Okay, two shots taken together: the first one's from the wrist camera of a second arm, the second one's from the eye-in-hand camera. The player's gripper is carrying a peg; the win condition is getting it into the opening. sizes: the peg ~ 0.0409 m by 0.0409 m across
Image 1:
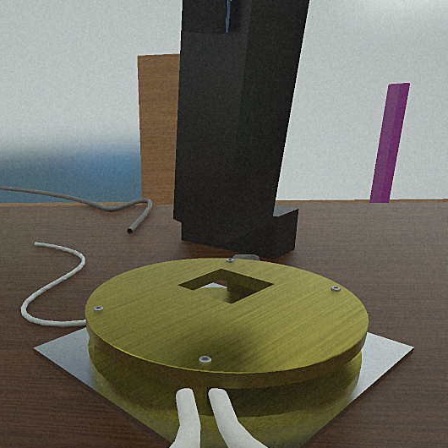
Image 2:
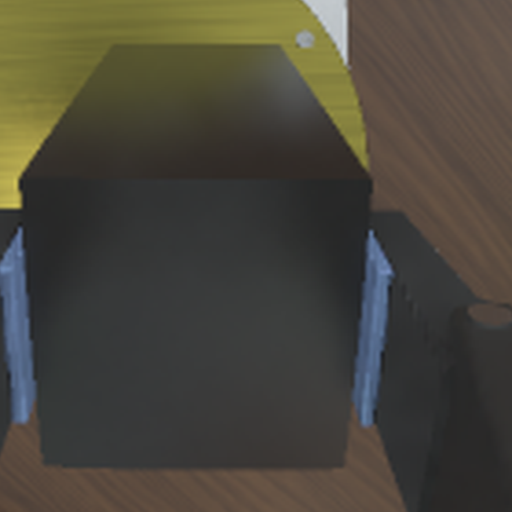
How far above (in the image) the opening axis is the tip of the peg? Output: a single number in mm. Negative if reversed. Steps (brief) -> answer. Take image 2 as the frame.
Tip at (196, 124), opening at (185, 130)
Gap along the axis ≈ 39.2 mm
Pushed straight in, it lands at (184, 114)
Its miss has a component of 15.4 px toward the top of the picture
Scale that way ≈ 3.35 px/mm
Offset = 15.4 / 3.35 = 4.6 mm
Answer: 4.6

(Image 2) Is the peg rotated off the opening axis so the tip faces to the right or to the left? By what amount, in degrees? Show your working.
Tip at (196, 124)
50 mm back along its center line: (195, 185)
If it were straight, that would be at (218, 144)
The difference has a component of 22.2 px to the left
At about 5.21 px/mm, that's 22.2 / 5.21 = 4.3 mm
Its back end leans asin(4.3 / 50) = 5° that way, so its tip points to the right
Answer: right, 5°

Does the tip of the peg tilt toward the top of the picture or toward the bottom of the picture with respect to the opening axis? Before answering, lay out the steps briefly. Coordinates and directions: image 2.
Tip at (196, 124)
50 mm back along its center line: (195, 185)
If it were straight, that would be at (218, 144)
The difference has a component of 41.6 px toward the bottom of the picture
At about 5.19 px/mm, that's 41.6 / 5.19 = 8.0 mm
Its back end leans asin(8.0 / 50) = 9° that way, so its tip points toward the top of the picture
Answer: up

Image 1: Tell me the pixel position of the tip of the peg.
(222, 220)

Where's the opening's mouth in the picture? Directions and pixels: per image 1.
(225, 284)

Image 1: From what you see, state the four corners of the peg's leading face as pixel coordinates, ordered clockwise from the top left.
(173, 218), (219, 202), (271, 222), (224, 242)

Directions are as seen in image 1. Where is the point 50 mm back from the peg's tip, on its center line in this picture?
(231, 133)

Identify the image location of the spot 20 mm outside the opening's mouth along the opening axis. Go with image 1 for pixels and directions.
(227, 253)

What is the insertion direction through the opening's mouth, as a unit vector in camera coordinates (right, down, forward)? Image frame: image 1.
[0.03, 0.92, 0.40]

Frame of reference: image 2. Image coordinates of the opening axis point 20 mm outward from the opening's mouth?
(191, 136)

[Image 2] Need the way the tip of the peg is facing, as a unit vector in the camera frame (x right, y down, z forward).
[0.02, -0.30, 0.95]

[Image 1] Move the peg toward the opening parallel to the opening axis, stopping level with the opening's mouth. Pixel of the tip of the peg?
(219, 282)
